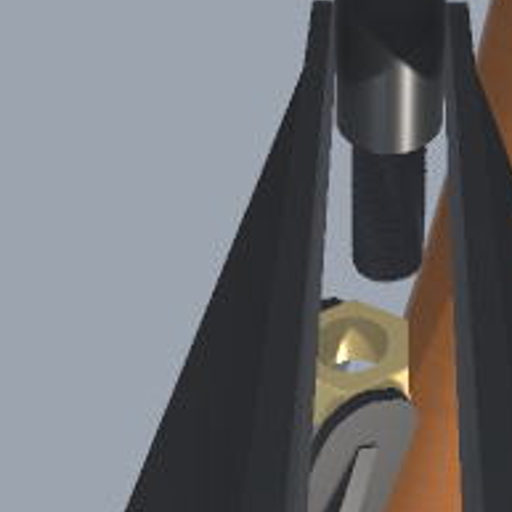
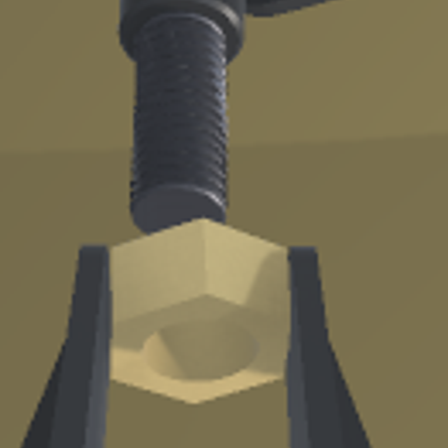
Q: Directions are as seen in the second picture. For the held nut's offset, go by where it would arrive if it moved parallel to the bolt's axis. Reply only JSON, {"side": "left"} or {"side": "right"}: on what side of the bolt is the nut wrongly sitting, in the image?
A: {"side": "right"}
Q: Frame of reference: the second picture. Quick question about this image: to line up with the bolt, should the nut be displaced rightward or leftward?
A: It should be displaced leftward.
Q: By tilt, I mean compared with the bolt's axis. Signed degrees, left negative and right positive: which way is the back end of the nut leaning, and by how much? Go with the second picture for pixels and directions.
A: +3°
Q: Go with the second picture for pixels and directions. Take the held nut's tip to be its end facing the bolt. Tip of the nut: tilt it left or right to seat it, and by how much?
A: Right by 3°
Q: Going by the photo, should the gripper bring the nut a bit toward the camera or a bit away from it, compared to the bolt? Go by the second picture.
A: A bit away from the camera, 6.5 mm.
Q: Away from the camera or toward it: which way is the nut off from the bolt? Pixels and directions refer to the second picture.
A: toward
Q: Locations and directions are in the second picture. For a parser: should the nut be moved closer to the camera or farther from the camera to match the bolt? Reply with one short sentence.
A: It should be moved farther from the camera.
